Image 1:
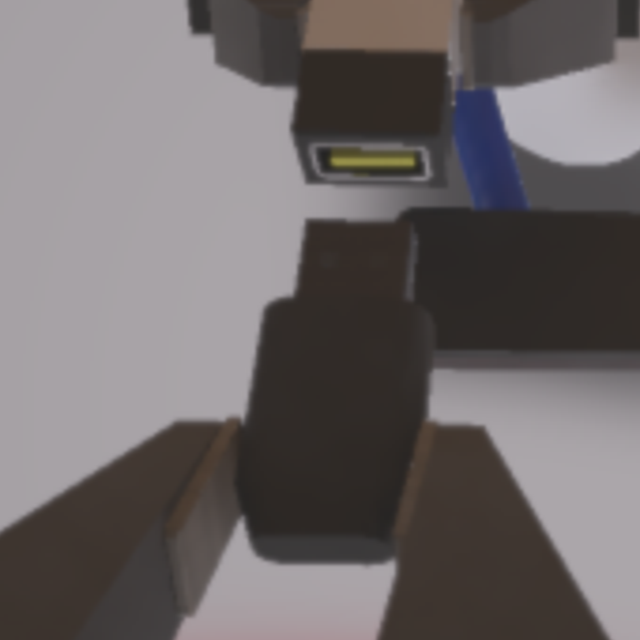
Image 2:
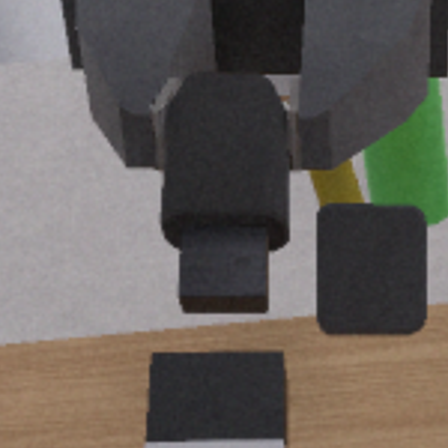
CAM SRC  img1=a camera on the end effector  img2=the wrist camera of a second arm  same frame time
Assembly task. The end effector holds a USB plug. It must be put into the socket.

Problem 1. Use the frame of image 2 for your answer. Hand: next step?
It's lined up and straight, so slide it straight in.
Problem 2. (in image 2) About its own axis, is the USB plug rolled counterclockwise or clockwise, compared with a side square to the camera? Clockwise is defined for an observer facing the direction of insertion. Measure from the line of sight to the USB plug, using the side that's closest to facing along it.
Clockwise
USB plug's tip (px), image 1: x=361, y=230
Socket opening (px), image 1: x=370, y=162
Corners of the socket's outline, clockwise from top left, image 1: x=312, y=146, x=422, y=148, x=427, y=177, x=320, y=175
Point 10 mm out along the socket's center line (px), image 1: x=362, y=230
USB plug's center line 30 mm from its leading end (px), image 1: x=332, y=469
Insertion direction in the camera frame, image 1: [0.00, -0.88, 0.48]
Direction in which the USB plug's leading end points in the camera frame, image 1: [0.00, -0.88, 0.48]
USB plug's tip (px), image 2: x=223, y=305
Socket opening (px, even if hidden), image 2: x=222, y=367
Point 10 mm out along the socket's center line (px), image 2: x=224, y=305
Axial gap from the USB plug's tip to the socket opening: 10.0 mm
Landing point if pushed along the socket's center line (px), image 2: x=222, y=368
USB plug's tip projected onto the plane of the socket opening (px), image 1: x=370, y=161
